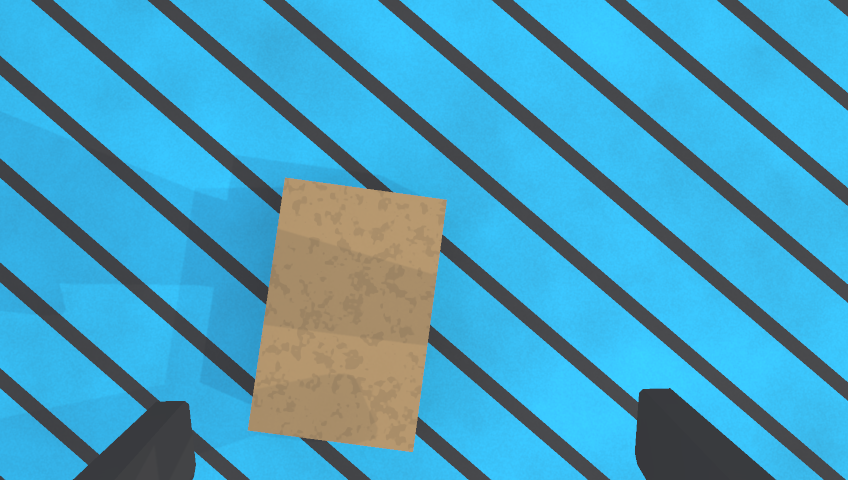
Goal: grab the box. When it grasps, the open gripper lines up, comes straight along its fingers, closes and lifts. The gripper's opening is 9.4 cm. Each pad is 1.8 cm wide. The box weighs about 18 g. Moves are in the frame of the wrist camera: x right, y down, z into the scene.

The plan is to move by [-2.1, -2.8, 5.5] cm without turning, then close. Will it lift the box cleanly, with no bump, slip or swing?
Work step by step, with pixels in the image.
Open fingertips: [195, 282] and [503, 276]
Their height above the table: 0.9 cm
Way in: clear.
The fingers overlap it by 1.5 cm from their tips.
Width at the pads: 5.0 cm
Once gripped, the pads press on it about 10° from head-on.
Weight: about 18 g
Center of mass: [352, 310]
The pads can hold that.
Answer: Yes.
